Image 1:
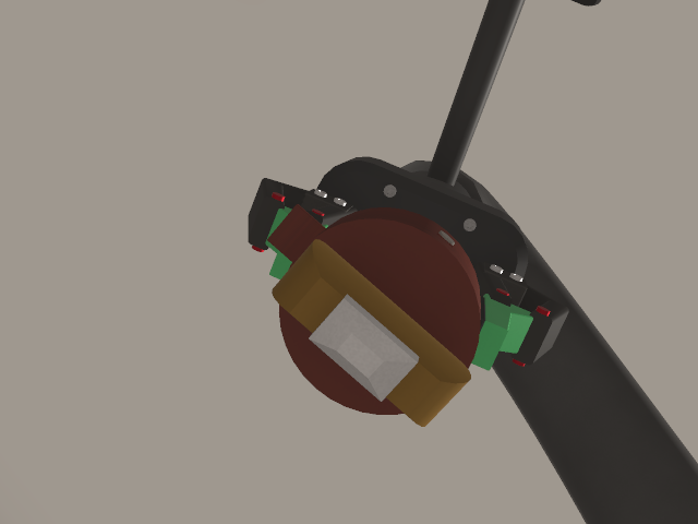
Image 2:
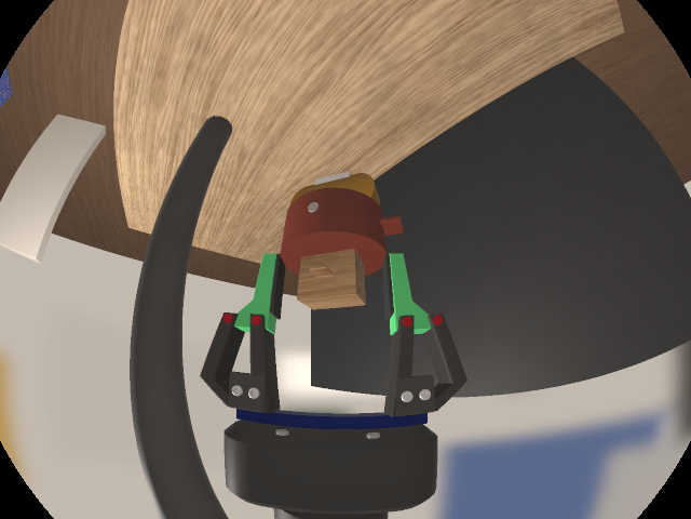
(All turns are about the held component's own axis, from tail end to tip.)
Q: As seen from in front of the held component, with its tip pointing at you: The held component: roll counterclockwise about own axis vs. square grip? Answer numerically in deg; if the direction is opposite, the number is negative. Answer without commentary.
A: -18

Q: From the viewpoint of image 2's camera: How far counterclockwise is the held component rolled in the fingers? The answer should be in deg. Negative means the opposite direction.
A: 18

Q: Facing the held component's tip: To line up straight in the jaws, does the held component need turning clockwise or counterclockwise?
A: Counterclockwise
